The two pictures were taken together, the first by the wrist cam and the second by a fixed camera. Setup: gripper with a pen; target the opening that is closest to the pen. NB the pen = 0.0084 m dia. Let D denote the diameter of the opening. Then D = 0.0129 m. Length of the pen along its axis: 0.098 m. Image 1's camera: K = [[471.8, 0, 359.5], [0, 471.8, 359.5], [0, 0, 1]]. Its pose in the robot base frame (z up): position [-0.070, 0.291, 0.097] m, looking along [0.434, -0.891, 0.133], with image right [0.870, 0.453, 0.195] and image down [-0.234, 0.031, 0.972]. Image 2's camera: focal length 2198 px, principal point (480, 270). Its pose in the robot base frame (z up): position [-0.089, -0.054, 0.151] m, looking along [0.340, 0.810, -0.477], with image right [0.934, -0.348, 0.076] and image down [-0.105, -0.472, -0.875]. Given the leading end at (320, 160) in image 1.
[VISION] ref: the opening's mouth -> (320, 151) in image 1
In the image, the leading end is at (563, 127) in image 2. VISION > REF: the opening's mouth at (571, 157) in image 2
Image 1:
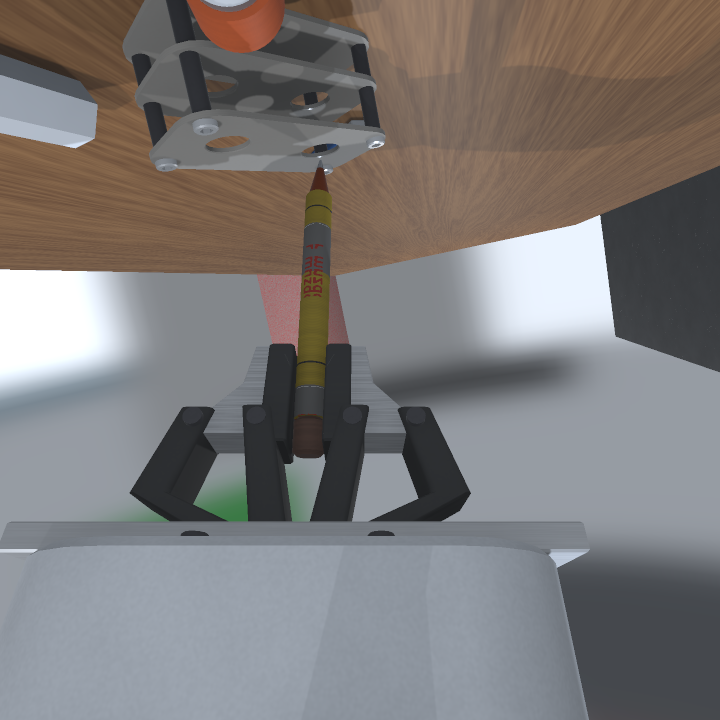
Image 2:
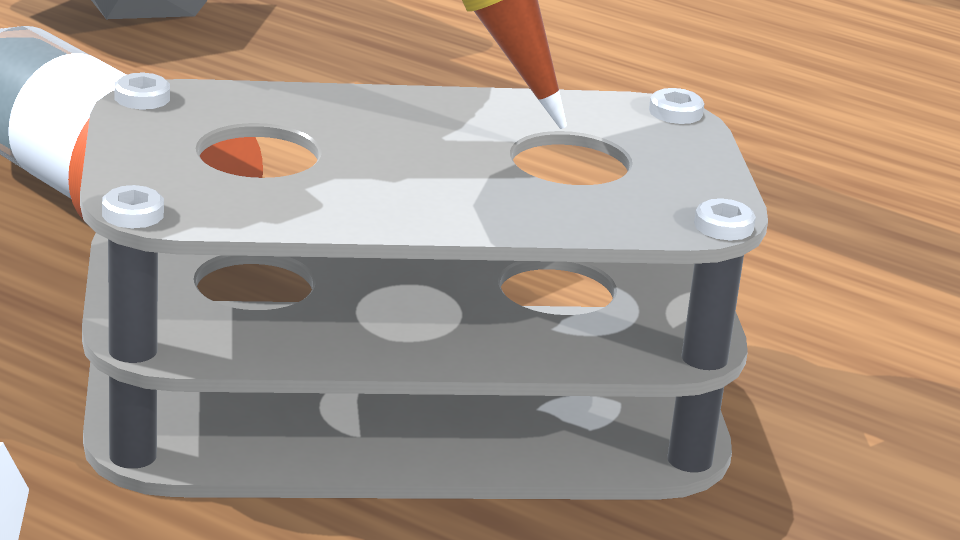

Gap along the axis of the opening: 3.4 mm
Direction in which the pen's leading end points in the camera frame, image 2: [0.42, 0.88, 0.24]
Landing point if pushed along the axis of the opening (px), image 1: (318, 150)
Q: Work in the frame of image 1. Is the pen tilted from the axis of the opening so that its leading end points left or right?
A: Right
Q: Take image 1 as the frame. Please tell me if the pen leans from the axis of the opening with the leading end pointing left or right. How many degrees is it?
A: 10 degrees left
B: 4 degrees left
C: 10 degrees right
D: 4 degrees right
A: C
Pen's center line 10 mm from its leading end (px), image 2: (525, 44)
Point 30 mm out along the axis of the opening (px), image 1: (338, 241)
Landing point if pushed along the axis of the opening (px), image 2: (560, 155)
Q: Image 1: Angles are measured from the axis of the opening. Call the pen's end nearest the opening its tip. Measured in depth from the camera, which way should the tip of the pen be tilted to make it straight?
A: Toward the camera
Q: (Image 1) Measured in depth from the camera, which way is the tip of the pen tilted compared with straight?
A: Away from the camera
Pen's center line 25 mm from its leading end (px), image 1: (318, 221)
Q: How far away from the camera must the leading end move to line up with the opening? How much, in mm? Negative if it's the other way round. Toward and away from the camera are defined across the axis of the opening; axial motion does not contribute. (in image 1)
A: +1.1
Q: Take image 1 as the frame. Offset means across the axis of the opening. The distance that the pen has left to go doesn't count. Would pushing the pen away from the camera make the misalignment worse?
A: No
